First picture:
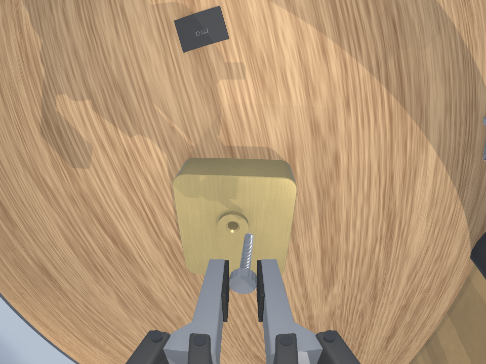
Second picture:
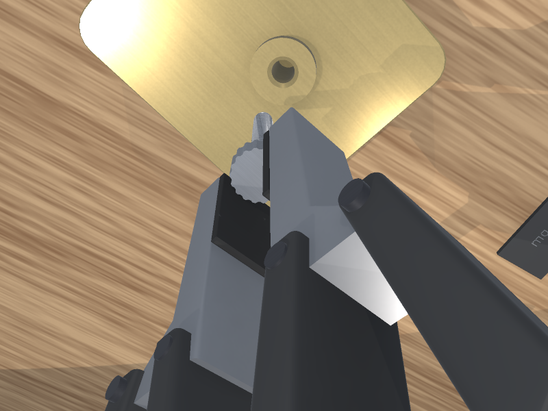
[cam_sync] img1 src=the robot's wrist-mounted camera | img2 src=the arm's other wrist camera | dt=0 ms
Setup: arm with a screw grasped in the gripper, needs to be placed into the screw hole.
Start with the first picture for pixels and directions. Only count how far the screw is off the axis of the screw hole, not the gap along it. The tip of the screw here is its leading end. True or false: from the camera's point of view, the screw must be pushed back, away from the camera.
True

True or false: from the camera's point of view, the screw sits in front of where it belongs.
True

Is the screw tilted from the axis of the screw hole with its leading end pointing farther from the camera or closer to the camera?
Farther

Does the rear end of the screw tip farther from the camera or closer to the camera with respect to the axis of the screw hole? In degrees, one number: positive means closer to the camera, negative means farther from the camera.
+3.8
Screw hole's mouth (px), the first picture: (232, 226)
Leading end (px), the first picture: (249, 236)
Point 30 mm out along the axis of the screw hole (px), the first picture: (229, 257)
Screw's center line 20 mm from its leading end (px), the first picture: (246, 256)
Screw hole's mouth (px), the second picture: (282, 72)
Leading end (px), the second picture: (263, 120)
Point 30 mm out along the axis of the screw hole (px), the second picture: (274, 96)
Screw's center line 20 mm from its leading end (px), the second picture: (261, 143)
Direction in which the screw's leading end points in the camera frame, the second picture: [-0.01, -0.46, 0.89]
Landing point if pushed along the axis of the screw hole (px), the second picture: (268, 107)
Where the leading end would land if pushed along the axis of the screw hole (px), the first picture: (249, 222)
